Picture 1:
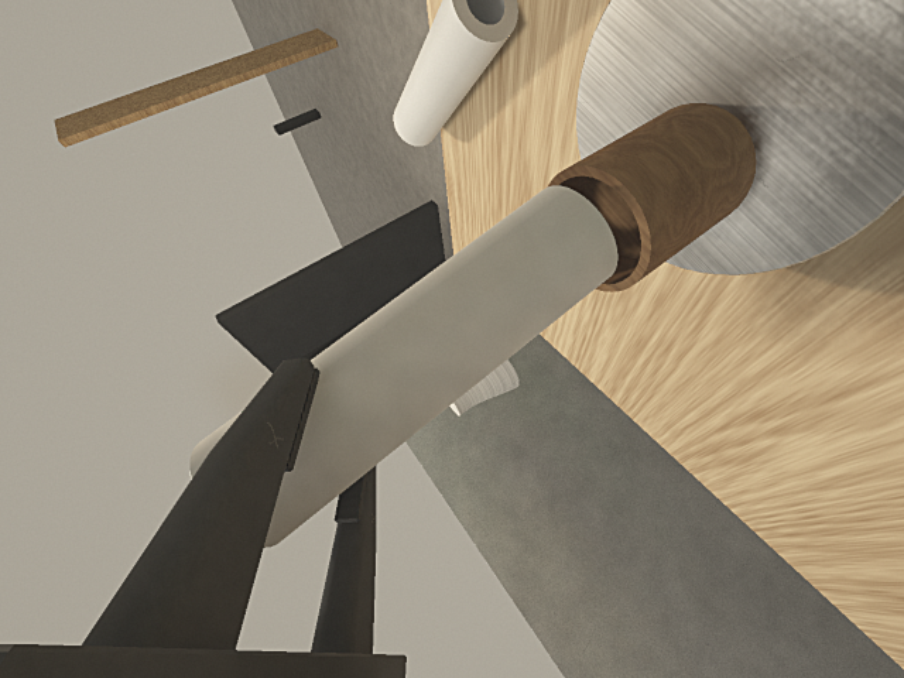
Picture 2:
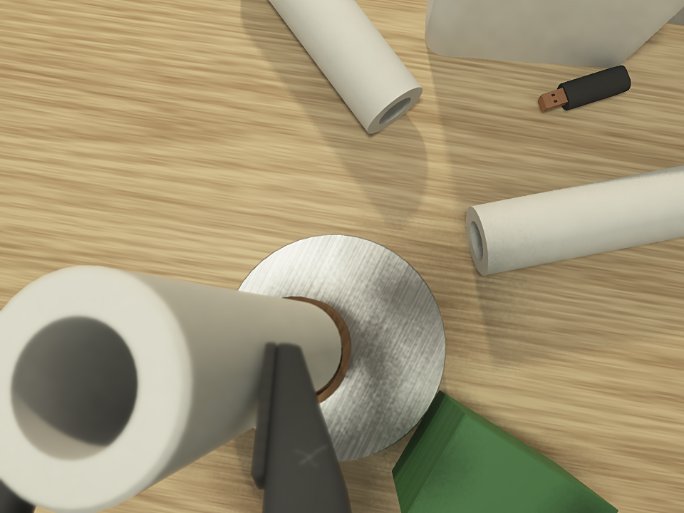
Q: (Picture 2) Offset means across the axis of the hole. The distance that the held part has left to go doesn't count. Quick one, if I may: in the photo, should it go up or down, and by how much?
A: Down, 2.0 mm
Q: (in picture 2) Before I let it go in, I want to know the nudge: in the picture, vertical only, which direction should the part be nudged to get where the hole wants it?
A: Down
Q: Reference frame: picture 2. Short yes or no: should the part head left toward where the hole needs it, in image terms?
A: Yes
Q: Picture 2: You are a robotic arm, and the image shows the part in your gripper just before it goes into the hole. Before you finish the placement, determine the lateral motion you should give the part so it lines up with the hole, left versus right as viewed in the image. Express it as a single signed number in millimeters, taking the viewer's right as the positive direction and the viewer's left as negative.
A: -1.1 mm
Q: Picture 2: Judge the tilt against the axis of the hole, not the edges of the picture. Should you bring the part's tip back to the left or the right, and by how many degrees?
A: The left, 8°
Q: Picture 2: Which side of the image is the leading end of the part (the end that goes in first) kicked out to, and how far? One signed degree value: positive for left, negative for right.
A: -8°
